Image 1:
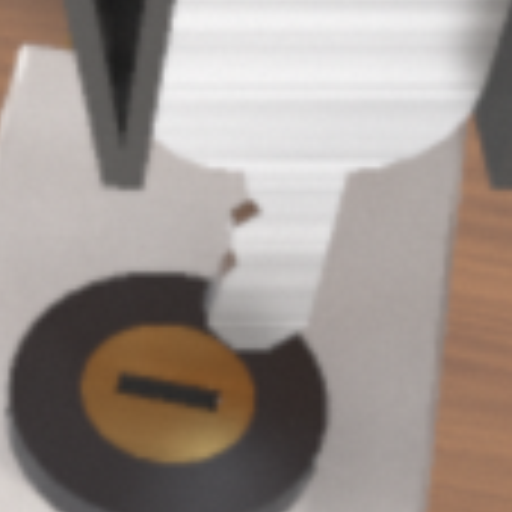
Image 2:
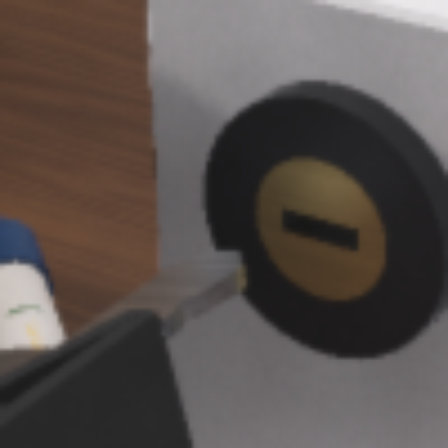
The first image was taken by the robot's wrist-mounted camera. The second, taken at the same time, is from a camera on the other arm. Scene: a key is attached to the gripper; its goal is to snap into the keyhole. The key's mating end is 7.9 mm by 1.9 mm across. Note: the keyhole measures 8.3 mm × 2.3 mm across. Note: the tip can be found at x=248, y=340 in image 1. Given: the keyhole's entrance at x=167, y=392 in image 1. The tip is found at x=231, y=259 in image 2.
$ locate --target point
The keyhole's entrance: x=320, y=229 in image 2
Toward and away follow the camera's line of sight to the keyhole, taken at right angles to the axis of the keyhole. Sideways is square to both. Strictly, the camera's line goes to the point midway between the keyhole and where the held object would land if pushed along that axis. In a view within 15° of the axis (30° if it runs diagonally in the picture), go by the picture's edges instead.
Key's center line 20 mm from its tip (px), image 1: x=288, y=161
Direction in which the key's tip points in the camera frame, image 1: [0.00, 0.59, 0.80]
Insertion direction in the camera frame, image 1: [0.00, 0.59, 0.80]
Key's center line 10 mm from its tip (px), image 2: x=164, y=308
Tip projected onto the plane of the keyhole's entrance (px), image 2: x=270, y=231
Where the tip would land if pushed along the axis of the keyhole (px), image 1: x=237, y=389

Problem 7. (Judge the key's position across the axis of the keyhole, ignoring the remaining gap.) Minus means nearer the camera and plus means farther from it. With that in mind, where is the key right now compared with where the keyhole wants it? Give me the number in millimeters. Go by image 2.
+5.1 mm

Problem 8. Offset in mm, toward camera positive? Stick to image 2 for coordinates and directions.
-5.1 mm

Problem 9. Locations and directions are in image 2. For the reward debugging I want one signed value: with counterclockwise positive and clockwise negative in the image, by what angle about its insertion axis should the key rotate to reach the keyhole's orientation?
-14°

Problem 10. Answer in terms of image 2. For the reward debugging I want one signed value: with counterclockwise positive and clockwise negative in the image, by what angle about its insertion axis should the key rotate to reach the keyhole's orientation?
-14°

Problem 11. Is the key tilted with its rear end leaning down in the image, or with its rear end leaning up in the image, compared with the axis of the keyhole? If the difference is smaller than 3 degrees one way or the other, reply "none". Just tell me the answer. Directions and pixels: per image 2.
none

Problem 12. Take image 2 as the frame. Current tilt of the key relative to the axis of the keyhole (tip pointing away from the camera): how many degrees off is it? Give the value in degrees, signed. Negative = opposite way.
0

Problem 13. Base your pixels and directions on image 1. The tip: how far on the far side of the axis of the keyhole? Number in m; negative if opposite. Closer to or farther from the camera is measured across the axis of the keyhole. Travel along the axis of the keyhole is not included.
+0.0017

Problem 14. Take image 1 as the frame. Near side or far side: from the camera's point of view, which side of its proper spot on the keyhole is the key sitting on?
Far side
